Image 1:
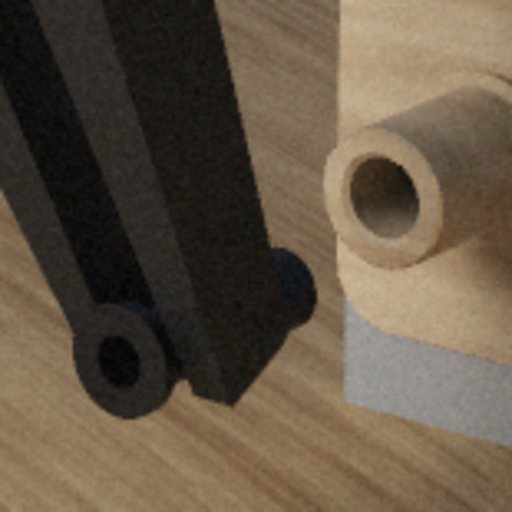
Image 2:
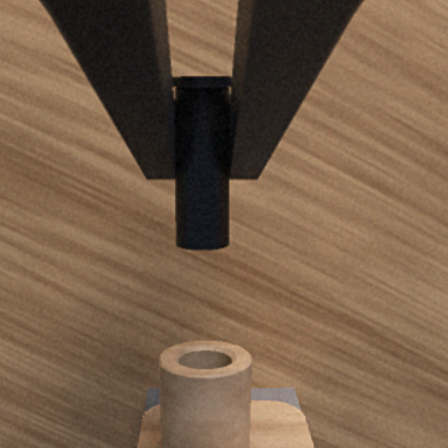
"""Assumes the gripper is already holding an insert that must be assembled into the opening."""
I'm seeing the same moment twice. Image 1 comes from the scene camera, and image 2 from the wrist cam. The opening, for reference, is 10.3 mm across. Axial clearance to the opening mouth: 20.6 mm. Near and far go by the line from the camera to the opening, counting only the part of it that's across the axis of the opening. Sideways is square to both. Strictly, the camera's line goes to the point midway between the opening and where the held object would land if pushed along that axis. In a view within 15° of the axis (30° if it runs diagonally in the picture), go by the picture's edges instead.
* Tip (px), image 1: (282, 288)
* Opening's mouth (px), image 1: (380, 199)
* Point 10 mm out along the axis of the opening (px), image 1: (332, 220)
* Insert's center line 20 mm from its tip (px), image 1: (179, 334)
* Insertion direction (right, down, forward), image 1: [0.62, -0.18, 0.77]
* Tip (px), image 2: (202, 244)
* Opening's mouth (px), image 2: (205, 356)
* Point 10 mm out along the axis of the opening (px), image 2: (205, 306)
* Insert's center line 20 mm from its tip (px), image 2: (202, 138)
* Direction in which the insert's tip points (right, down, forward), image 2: [0.00, 0.96, 0.30]
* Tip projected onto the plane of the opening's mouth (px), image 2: (202, 346)
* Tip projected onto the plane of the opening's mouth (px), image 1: (383, 242)
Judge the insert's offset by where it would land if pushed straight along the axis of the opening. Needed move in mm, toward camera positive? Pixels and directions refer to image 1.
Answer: 2.4 mm
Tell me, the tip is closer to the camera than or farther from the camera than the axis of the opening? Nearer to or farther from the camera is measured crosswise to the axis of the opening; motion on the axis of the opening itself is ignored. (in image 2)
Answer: Farther
